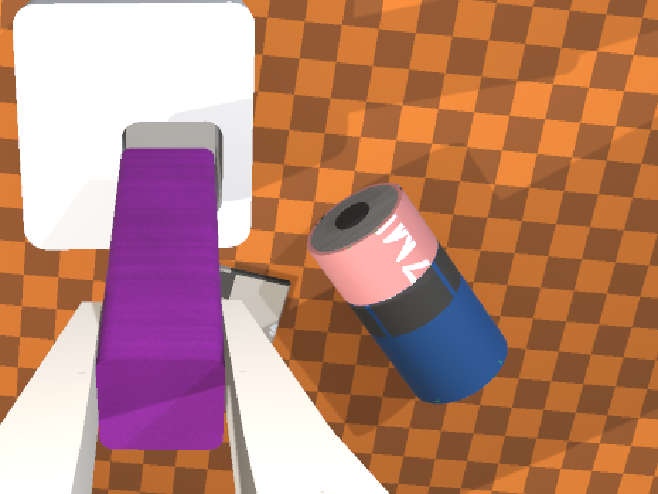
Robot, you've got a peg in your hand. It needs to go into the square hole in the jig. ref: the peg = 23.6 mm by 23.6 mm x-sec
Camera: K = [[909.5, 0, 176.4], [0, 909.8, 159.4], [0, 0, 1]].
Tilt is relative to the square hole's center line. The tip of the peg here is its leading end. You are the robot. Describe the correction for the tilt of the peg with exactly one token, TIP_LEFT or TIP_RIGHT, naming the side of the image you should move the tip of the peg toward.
TIP_LEFT
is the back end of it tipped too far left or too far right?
left
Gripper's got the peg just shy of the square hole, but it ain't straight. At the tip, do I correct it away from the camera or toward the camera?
Away
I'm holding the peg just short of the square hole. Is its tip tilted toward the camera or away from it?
Toward the camera.
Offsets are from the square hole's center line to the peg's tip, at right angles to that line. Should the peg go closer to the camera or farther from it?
Closer
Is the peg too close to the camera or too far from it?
Too far
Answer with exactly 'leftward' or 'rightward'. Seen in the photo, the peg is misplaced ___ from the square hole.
leftward
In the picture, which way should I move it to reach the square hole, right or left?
right
